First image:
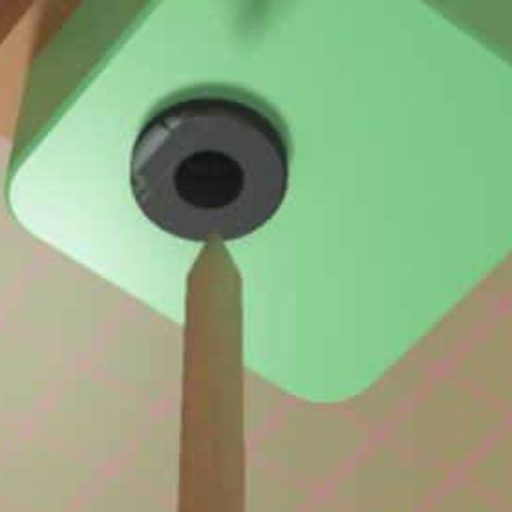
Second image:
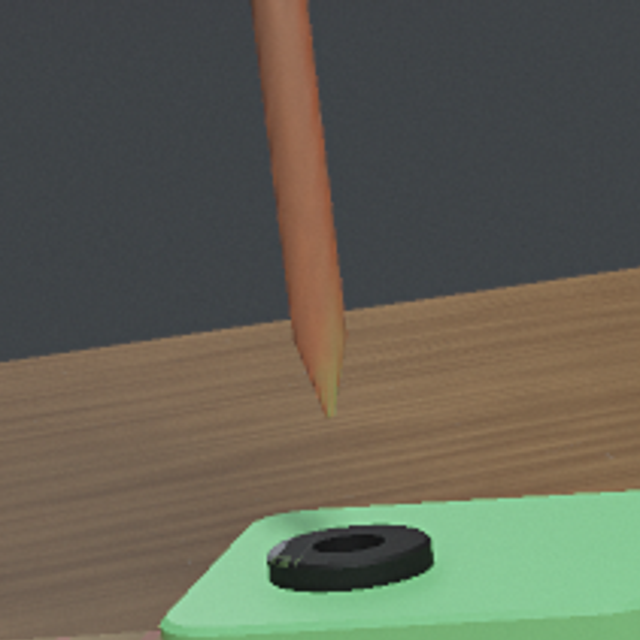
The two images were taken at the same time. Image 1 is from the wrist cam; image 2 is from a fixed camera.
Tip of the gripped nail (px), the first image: (214, 232)
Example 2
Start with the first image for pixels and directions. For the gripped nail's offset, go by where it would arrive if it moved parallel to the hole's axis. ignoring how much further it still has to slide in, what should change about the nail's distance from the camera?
make it farther
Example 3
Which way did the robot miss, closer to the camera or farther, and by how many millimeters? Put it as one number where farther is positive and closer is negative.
-1.9 mm
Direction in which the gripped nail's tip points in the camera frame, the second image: [0.07, 0.95, 0.32]
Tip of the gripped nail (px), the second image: (330, 416)
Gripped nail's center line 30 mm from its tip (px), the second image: (288, 79)
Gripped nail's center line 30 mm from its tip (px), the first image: (212, 465)
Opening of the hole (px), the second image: (348, 543)
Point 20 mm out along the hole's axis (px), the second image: (322, 327)
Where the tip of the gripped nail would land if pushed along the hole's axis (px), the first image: (215, 162)
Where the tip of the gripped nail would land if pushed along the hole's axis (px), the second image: (345, 538)
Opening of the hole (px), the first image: (209, 180)
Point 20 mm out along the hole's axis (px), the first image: (206, 308)
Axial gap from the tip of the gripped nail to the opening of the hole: 11.6 mm
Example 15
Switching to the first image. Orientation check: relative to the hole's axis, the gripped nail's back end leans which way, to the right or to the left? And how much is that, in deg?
0.0°
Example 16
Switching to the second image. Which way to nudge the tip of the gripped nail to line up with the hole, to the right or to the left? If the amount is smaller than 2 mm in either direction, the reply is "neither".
neither
